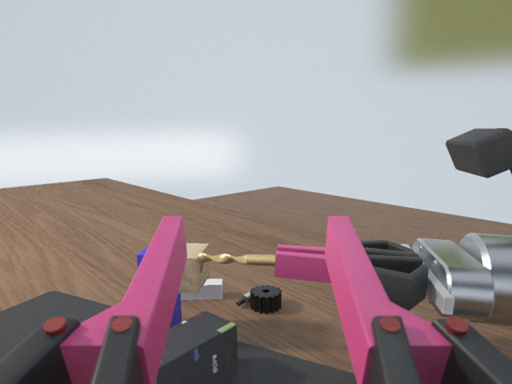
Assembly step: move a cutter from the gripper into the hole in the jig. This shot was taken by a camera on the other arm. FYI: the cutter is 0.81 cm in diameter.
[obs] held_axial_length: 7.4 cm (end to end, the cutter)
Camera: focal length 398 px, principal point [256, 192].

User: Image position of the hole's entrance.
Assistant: [201, 267]

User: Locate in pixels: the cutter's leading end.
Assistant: [199, 257]

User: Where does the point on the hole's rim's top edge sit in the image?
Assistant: [202, 260]

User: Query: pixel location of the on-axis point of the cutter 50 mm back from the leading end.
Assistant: [259, 260]

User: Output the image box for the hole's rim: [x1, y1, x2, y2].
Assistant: [199, 260, 203, 273]

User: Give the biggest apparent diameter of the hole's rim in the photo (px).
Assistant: 13 px

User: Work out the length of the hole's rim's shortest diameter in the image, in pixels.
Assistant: 3 px

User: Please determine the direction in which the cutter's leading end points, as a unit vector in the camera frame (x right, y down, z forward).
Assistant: [-0.94, 0.02, 0.35]

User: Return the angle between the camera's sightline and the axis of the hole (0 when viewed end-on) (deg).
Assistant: 75 degrees

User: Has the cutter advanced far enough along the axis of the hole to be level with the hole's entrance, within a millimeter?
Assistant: yes

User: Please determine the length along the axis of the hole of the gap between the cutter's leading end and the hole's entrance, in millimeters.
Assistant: 0.6 mm

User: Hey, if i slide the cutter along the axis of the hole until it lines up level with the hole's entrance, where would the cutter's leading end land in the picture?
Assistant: [198, 257]

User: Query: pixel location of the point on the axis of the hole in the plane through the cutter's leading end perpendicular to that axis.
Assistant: [202, 267]

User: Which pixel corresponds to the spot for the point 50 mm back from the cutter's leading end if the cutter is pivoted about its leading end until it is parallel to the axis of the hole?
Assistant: [262, 259]

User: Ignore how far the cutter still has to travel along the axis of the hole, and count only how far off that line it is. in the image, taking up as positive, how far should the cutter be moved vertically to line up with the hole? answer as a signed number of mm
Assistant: -7.4 mm

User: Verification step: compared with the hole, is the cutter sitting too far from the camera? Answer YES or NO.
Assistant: NO

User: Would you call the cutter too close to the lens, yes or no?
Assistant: Yes

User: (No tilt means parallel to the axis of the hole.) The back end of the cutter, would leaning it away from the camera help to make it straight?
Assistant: Yes

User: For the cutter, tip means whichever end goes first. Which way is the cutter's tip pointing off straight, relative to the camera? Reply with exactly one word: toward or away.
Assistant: away
